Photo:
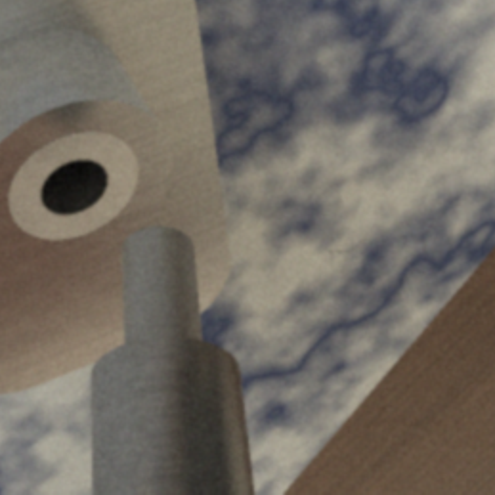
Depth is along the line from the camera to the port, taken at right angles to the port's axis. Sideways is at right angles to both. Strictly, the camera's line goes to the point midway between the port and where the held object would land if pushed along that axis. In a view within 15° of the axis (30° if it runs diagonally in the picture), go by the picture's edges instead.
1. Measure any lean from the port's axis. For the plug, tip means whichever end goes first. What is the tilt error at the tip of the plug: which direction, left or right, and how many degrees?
Right, 21°
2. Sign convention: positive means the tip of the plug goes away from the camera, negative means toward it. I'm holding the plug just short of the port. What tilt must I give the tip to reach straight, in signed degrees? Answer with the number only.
4
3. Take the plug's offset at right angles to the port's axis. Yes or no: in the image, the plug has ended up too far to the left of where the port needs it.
No
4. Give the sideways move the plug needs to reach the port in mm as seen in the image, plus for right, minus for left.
-3.8 mm
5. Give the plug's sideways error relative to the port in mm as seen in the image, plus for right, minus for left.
+3.8 mm
